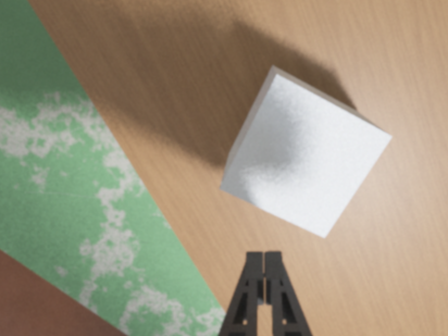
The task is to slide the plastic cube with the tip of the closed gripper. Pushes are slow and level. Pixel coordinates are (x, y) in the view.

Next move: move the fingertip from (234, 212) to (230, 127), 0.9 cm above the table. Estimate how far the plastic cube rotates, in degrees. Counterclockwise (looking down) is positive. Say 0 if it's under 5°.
-37
